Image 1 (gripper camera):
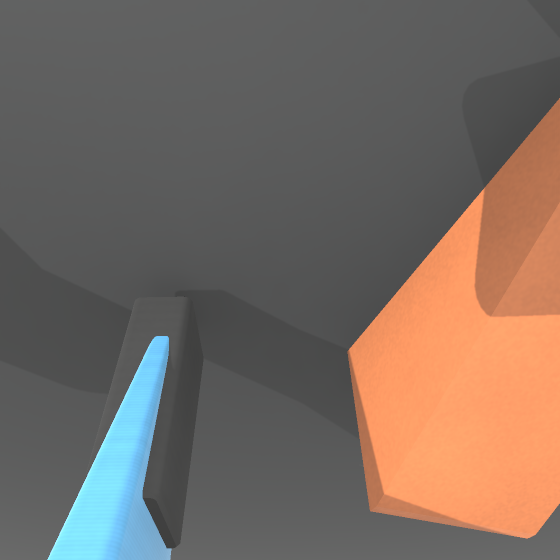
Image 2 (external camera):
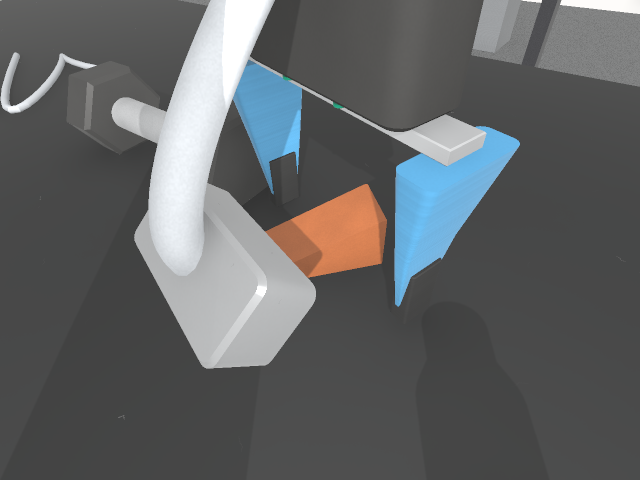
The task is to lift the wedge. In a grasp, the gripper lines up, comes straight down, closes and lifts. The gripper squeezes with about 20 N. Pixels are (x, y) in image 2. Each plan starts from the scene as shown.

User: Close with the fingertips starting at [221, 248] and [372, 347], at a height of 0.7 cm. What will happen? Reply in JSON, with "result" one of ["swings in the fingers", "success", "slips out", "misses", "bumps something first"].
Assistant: {"result": "slips out"}

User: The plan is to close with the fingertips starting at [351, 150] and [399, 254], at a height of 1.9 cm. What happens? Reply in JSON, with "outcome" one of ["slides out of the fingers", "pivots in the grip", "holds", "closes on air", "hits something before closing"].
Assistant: {"outcome": "slides out of the fingers"}

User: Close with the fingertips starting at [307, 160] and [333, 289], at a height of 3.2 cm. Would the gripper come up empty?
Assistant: Yes.

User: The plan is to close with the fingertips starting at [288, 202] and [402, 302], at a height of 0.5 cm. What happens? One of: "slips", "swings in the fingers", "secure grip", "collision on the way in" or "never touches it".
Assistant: secure grip

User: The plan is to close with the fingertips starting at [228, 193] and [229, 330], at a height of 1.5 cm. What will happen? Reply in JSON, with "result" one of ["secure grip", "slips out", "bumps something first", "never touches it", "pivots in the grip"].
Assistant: {"result": "bumps something first"}

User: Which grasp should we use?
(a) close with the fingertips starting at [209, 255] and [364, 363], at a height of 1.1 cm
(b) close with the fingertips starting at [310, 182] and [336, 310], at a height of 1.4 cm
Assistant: (b)

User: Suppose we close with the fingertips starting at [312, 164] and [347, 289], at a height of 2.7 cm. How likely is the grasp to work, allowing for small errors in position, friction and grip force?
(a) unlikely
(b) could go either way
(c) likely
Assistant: b
